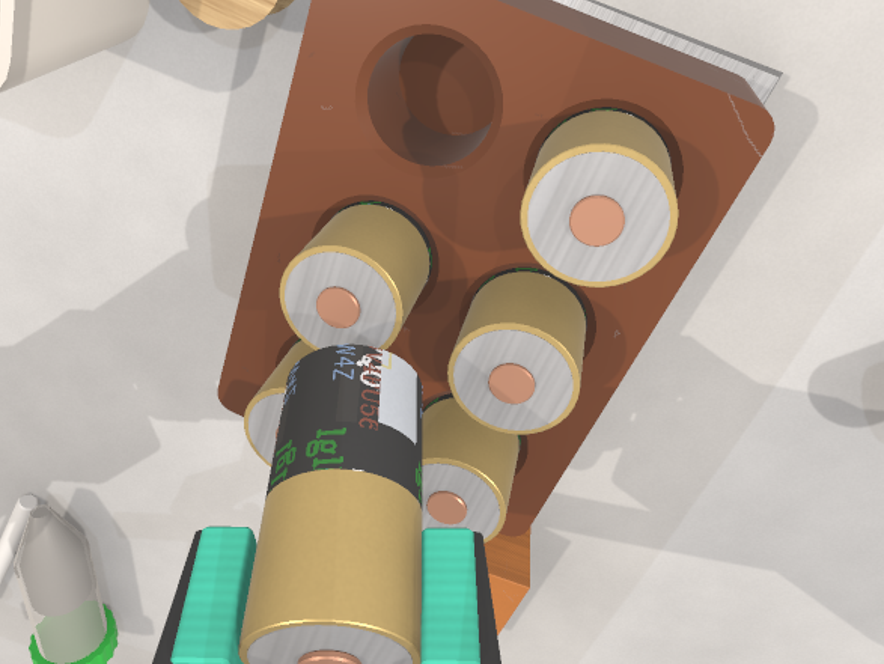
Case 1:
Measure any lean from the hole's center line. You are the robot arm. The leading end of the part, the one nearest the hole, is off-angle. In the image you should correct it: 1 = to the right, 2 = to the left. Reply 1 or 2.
1

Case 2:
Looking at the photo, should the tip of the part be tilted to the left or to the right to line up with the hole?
To the right.

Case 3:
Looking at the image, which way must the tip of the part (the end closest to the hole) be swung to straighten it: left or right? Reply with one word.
right

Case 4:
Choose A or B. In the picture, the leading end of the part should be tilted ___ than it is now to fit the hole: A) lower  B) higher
A

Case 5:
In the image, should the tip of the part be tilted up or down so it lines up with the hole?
down

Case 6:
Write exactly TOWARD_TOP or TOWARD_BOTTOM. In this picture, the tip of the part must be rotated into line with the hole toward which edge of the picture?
TOWARD_BOTTOM

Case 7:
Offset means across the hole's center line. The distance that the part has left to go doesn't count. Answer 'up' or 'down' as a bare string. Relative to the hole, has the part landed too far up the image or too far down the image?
down

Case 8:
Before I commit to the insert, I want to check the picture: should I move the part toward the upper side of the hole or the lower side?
Move it toward the upper side in the picture.

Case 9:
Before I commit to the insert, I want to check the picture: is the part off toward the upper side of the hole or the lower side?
It's off toward the lower side in the picture.

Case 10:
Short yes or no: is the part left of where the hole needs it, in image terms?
Yes
